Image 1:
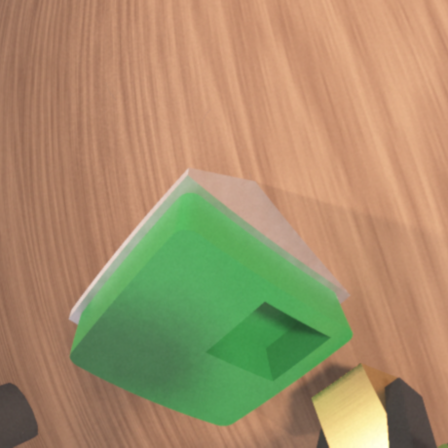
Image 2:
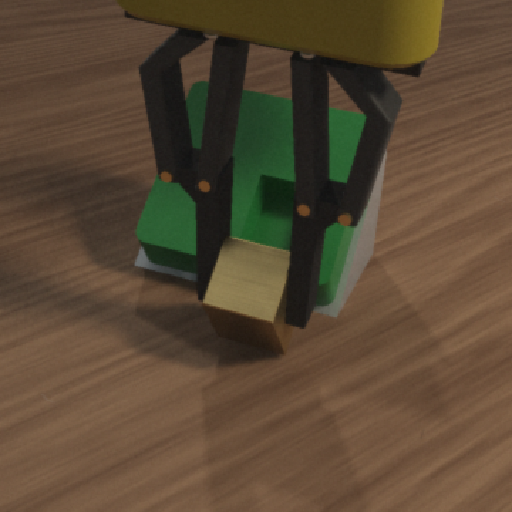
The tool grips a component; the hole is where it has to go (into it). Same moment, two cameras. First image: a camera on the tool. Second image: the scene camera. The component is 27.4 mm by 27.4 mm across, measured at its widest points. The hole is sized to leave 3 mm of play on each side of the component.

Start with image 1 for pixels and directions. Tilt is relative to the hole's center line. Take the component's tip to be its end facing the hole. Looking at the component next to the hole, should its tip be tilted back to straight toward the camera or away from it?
Its tip should be tilted back away from the camera.
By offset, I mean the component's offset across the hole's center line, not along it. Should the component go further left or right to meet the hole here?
left
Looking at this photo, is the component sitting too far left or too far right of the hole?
It's sitting too far right.
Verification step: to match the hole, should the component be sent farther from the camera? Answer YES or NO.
NO
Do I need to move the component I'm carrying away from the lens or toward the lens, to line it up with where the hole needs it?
I need to move it toward the lens.
